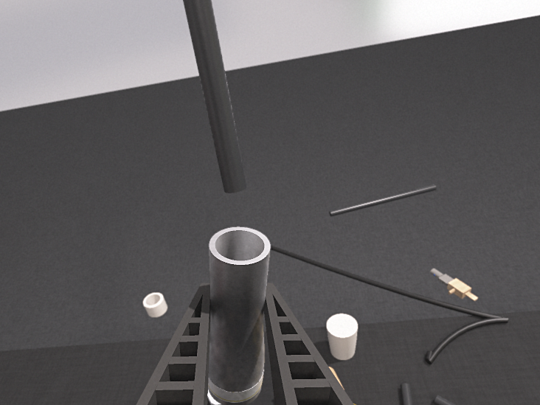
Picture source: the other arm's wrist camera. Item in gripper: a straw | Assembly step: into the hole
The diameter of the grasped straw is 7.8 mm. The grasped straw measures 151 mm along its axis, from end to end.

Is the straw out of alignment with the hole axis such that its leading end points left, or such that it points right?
right
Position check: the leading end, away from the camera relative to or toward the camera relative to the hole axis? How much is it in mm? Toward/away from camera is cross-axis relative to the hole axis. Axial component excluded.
away, 14.4 mm
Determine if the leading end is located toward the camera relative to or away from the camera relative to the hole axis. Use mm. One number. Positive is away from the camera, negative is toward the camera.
14.4
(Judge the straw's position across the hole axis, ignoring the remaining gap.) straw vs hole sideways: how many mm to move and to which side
2.1 mm, right
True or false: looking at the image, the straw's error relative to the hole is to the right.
False
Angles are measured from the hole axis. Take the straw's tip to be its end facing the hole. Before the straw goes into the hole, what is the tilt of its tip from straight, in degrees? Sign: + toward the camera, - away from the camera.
+12.6°
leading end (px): (235, 189)
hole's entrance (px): (239, 244)
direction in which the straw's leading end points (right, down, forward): [0.19, 0.88, 0.45]
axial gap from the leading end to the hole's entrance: 12.7 mm
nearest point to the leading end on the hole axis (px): (241, 212)
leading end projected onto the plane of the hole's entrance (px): (234, 219)
